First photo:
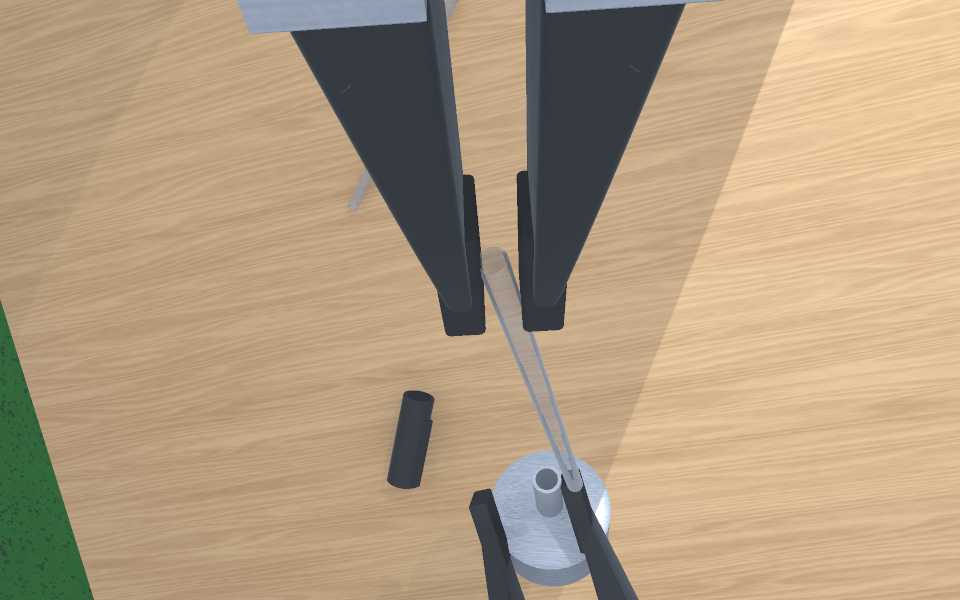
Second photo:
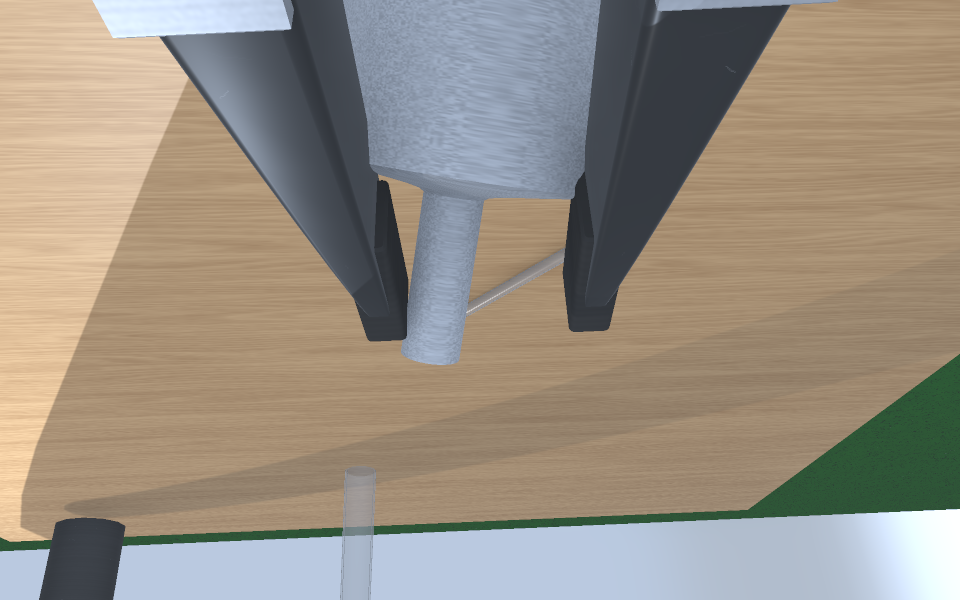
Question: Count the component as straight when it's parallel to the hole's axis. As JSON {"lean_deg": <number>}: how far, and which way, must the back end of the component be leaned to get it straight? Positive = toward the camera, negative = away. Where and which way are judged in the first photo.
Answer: {"lean_deg": -5.6}
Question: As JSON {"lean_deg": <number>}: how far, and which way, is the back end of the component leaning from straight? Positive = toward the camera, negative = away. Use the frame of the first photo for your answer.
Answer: {"lean_deg": 5.6}
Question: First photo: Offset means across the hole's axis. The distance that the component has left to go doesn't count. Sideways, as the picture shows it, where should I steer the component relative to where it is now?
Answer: Further left
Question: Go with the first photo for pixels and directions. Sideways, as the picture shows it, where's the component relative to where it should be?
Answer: Too far right
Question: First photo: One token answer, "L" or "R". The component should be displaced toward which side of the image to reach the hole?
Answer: L
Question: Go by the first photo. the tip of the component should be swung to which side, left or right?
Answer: left
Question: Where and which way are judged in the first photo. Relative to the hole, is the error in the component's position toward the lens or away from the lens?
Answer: Toward the lens
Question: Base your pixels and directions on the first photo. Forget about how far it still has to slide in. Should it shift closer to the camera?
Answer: No
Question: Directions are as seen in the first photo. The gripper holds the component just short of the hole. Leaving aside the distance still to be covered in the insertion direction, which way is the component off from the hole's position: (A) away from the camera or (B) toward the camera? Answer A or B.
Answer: B
